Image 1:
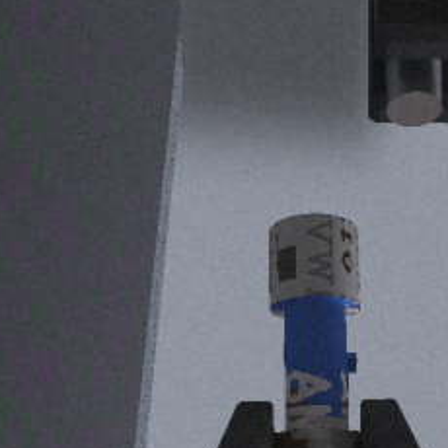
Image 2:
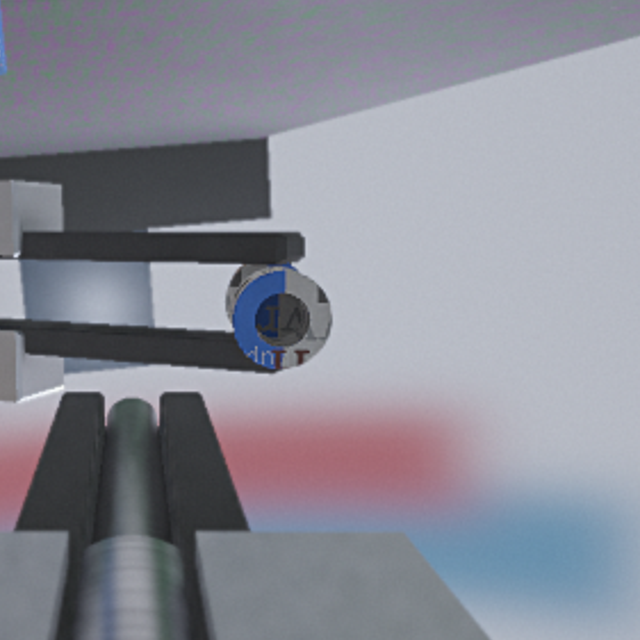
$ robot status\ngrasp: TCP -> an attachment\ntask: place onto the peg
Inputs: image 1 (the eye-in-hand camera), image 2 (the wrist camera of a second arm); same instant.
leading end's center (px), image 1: (313, 231)
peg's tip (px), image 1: (414, 110)
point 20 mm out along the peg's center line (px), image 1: (416, 231)
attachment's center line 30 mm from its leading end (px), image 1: (316, 395)
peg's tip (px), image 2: (132, 422)
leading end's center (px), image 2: (282, 320)
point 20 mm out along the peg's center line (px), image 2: (132, 394)
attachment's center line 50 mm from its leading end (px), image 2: (264, 296)
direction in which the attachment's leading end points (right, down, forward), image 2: [-0.09, 0.18, -0.98]
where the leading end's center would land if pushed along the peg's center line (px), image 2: (290, 327)
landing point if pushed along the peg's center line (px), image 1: (314, 194)

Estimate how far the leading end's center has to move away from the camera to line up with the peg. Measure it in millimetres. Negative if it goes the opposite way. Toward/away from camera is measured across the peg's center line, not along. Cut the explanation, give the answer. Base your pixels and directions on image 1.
-23.6

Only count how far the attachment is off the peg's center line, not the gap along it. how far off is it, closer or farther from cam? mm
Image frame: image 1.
farther, 23.6 mm

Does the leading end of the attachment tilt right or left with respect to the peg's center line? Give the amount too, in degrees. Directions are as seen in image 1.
left, 1.7 degrees

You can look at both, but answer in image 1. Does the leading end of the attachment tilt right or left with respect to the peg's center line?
left

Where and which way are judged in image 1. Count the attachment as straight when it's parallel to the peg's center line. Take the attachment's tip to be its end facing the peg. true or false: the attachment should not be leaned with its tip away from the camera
false

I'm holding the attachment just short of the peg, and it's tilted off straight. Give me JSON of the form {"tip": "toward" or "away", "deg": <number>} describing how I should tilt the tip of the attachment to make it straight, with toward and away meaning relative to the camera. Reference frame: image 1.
{"tip": "away", "deg": 5.4}
